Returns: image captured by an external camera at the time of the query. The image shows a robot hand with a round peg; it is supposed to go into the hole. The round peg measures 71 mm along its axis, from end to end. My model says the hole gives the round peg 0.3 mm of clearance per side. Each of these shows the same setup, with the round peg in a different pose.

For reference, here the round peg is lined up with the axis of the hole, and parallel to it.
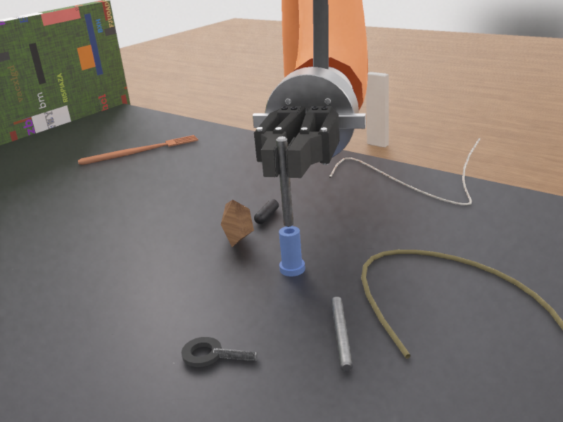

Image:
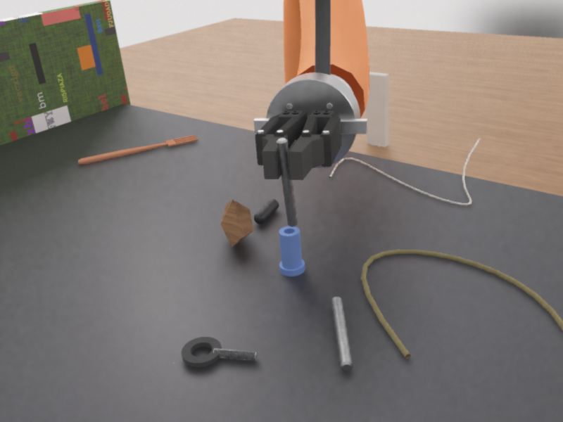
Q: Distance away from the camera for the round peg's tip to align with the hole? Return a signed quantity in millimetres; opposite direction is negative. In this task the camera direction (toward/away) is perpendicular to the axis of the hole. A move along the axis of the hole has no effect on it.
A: 1.6
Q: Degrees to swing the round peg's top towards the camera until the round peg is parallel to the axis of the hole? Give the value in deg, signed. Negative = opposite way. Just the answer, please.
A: -3

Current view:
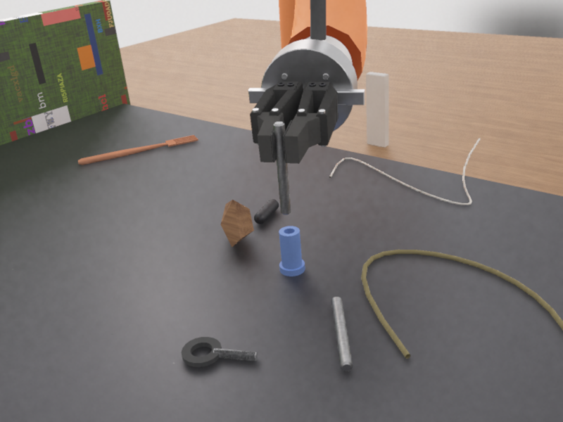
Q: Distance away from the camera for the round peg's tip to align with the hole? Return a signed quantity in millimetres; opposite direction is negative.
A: 4.4
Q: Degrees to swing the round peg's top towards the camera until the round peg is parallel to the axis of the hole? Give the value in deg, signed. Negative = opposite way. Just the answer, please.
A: 0

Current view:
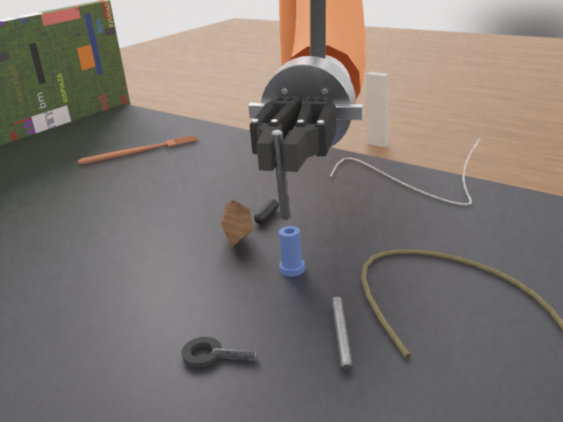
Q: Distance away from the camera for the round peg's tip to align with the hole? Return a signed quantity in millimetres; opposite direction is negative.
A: 0.2
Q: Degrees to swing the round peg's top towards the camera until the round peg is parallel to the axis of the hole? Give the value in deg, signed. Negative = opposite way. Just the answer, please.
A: -2

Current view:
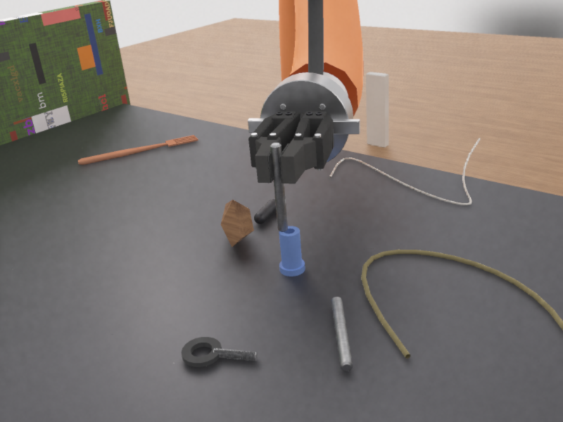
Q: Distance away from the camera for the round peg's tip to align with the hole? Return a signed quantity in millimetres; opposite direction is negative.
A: -1.7
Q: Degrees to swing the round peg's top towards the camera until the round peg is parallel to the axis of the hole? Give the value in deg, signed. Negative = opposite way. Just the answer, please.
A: 0

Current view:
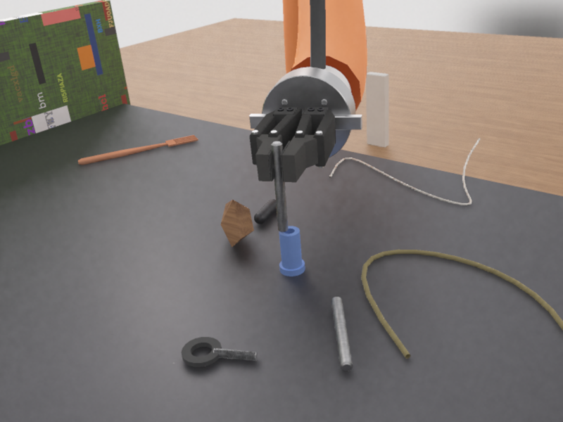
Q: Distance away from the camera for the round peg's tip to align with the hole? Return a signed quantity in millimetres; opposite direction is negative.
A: 1.8
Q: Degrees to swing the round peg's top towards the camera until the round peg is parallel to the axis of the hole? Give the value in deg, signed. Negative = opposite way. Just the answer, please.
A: 2

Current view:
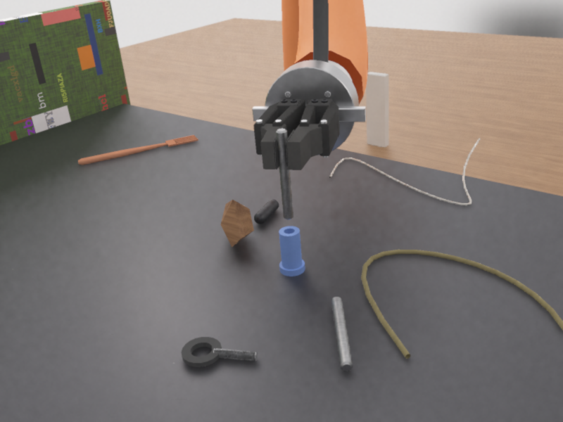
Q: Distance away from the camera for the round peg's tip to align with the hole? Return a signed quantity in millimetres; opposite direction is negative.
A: -1.4
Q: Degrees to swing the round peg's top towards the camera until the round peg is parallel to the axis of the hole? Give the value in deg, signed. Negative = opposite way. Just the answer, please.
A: 0

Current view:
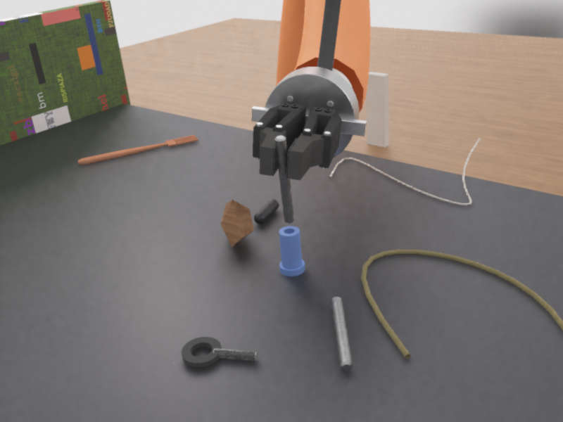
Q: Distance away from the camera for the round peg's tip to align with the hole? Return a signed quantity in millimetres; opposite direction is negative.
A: 1.2
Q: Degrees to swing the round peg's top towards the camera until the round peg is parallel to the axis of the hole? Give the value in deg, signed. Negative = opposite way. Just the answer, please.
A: -6
